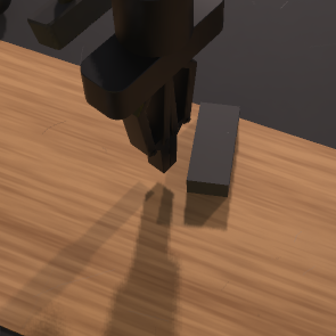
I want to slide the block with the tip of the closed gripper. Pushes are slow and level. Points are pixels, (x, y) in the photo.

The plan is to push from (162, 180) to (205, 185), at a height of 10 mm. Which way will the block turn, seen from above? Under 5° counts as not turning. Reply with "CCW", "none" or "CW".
CCW
